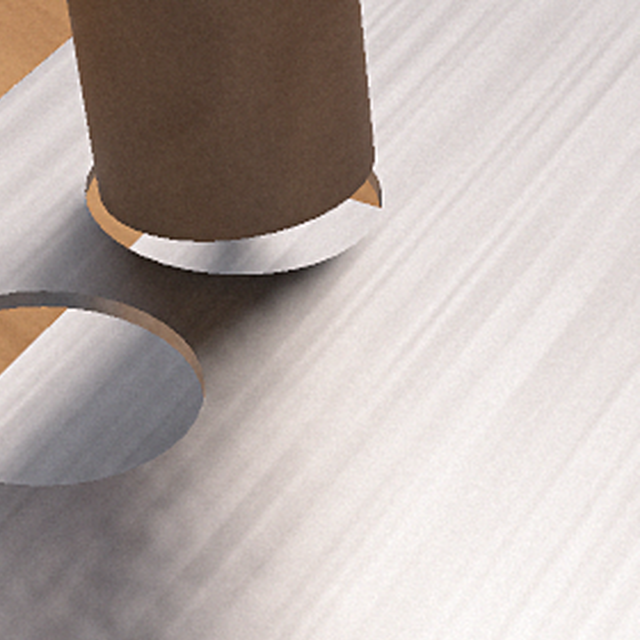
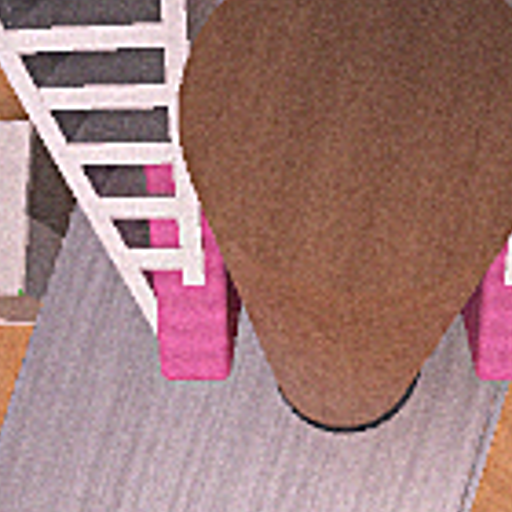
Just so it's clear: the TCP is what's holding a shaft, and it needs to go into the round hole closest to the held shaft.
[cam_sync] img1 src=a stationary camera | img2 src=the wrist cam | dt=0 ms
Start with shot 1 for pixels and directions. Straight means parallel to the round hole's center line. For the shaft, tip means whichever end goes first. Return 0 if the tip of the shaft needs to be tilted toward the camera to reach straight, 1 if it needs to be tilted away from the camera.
1
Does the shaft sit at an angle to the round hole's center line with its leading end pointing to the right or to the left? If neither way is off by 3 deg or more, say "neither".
Right
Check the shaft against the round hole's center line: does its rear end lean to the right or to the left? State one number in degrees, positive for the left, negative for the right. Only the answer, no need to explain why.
+10
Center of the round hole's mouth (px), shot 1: (233, 190)
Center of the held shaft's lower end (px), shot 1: (235, 169)
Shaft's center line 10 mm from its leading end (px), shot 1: (221, 62)
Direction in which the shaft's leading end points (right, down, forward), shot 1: [0.19, 0.79, 0.58]
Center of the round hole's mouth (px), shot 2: (346, 357)
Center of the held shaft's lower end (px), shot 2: (343, 355)
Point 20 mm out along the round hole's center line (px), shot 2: (324, 336)
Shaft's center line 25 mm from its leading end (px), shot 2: (345, 331)
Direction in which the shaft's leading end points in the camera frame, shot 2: [0.00, 0.12, 0.99]
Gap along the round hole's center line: 2.2 mm
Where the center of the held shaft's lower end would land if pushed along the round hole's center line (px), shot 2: (345, 357)
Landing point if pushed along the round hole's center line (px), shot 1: (234, 191)
